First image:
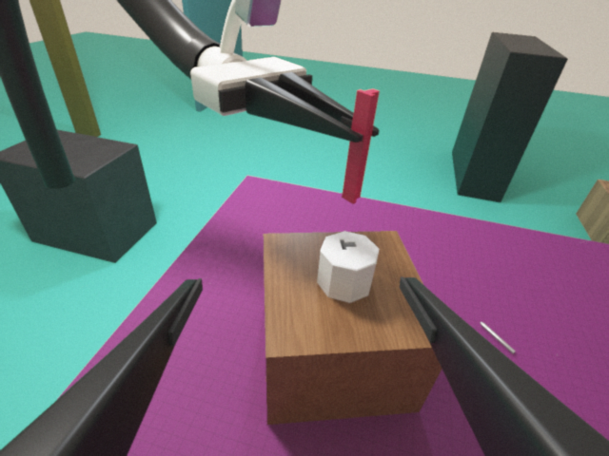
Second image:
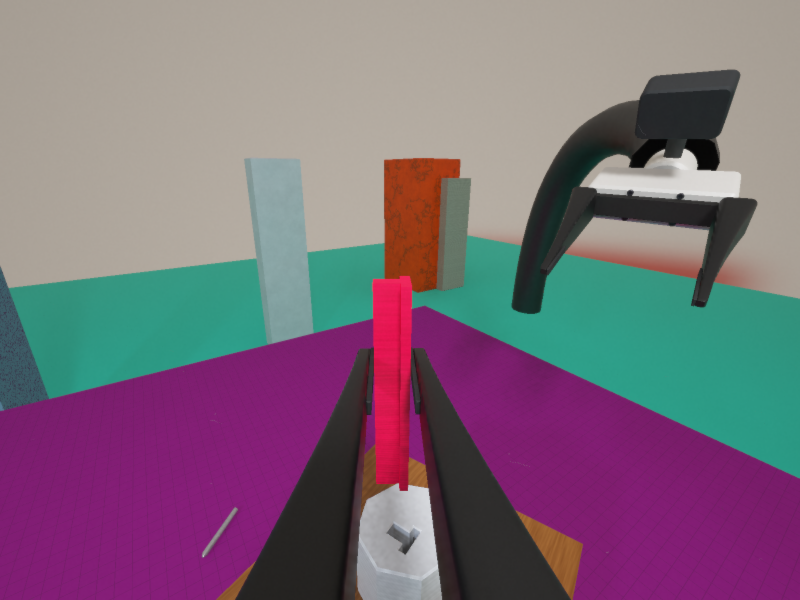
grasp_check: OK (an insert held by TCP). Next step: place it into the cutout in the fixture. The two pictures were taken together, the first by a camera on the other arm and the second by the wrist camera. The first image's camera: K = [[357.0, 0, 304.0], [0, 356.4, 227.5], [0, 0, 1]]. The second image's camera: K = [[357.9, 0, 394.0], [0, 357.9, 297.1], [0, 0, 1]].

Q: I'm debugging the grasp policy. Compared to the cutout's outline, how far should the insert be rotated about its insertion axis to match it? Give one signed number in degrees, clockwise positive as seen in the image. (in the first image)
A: 36°

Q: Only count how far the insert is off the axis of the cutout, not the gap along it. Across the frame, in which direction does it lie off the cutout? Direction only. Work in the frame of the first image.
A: left

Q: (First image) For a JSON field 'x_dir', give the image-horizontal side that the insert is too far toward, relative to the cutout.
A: left

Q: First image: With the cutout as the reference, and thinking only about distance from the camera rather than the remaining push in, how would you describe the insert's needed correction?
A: Closer to the camera

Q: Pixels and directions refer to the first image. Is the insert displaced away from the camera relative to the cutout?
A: Yes

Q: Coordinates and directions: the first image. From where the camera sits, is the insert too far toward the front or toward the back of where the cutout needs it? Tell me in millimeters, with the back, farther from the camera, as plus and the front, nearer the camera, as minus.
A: +8.6 mm
